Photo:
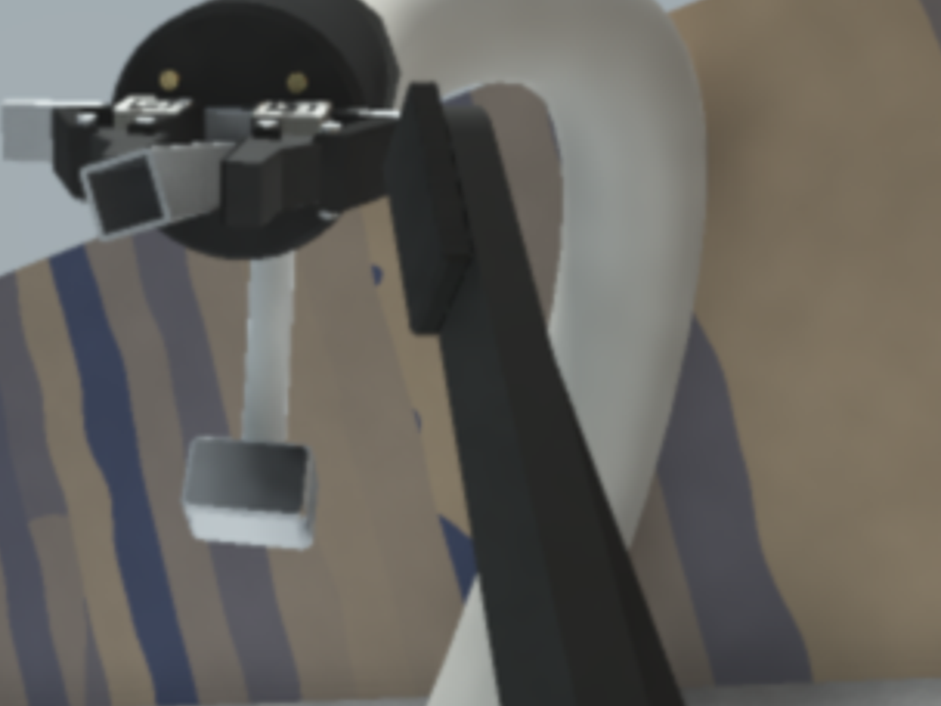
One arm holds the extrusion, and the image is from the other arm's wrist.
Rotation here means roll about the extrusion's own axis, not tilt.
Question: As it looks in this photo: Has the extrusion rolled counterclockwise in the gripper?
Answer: Yes
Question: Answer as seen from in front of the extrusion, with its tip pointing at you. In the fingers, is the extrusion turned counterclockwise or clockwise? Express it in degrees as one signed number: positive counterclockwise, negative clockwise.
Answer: 19
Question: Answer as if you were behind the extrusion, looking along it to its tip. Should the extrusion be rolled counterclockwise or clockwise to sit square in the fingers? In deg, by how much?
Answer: Counterclockwise, 19°
